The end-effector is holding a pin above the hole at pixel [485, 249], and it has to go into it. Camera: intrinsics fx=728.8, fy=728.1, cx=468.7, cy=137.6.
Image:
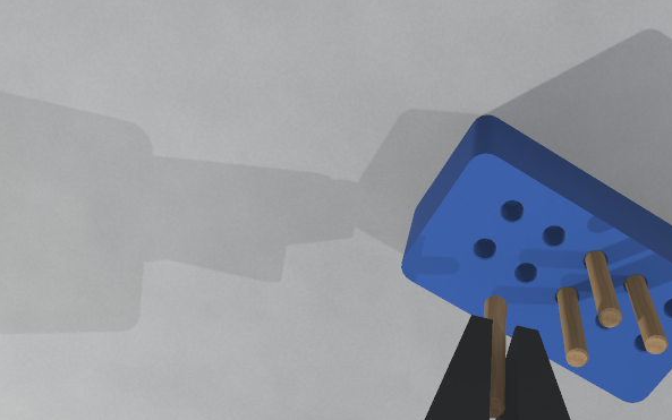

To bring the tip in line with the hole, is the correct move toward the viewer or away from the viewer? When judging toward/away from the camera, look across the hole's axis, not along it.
toward

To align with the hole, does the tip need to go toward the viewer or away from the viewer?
toward

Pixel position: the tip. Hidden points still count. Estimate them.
[495, 303]

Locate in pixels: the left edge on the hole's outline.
[474, 248]

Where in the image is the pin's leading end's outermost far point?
[495, 311]

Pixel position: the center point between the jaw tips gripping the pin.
[494, 351]

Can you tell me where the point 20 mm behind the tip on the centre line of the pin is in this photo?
[493, 364]

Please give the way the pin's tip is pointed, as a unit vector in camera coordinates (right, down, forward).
[0.06, -0.35, 0.94]

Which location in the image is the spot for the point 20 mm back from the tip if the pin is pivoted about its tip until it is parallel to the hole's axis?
[495, 362]

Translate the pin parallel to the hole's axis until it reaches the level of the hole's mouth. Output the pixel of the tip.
[495, 267]
